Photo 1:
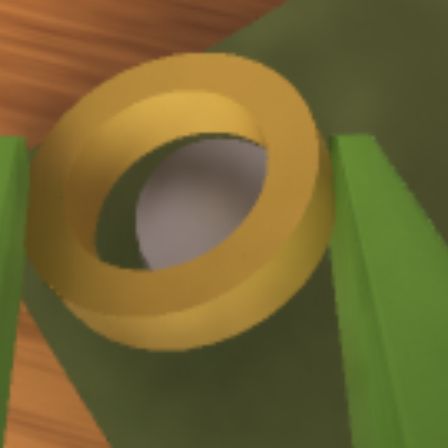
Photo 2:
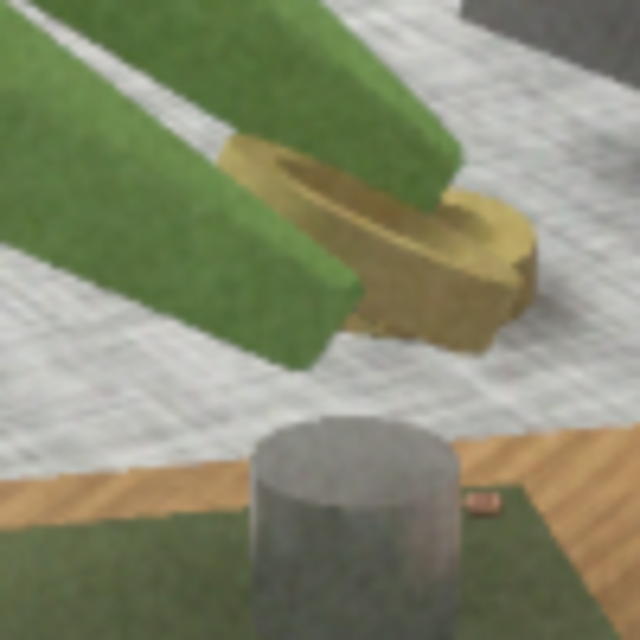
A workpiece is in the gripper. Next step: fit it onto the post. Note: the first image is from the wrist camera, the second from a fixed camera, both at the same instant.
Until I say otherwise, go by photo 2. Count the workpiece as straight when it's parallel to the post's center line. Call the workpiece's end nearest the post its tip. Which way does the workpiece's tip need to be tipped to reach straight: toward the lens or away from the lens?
Away from the lens, by 14.5°.
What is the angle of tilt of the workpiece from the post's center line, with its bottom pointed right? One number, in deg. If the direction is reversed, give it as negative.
-25.3
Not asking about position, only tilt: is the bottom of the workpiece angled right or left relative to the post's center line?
Left
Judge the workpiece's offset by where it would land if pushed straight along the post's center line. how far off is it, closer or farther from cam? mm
farther, 4.5 mm
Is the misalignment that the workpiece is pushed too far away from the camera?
Yes
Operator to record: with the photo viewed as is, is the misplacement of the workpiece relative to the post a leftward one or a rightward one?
Leftward
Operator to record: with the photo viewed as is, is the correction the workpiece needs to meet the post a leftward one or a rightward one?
Rightward
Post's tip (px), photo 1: (222, 219)
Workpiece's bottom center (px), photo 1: (190, 215)
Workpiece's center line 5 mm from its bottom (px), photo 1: (173, 191)
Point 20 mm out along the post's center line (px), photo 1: (228, 182)
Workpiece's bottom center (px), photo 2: (339, 281)
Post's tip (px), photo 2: (355, 460)
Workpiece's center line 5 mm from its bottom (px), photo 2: (361, 235)
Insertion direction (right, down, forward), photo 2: [0.03, 0.96, 0.29]
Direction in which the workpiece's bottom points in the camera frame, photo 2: [-0.42, 0.90, 0.10]
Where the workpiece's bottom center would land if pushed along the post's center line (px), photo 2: (339, 440)
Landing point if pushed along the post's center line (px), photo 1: (189, 243)
